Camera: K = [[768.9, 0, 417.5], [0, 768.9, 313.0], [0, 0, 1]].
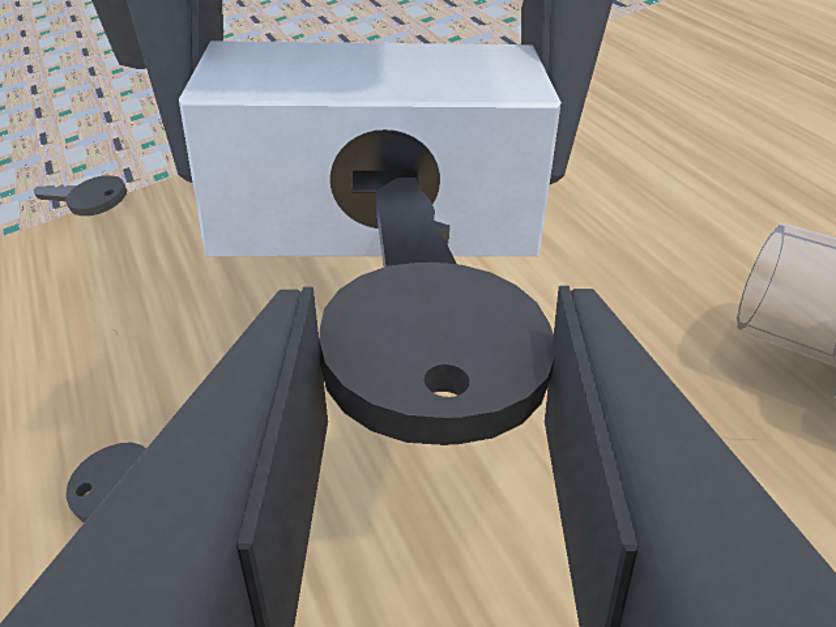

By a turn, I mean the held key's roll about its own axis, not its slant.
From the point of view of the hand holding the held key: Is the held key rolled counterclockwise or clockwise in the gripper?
Clockwise
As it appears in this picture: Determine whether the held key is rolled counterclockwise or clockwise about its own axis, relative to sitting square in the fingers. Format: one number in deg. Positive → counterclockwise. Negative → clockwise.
-4
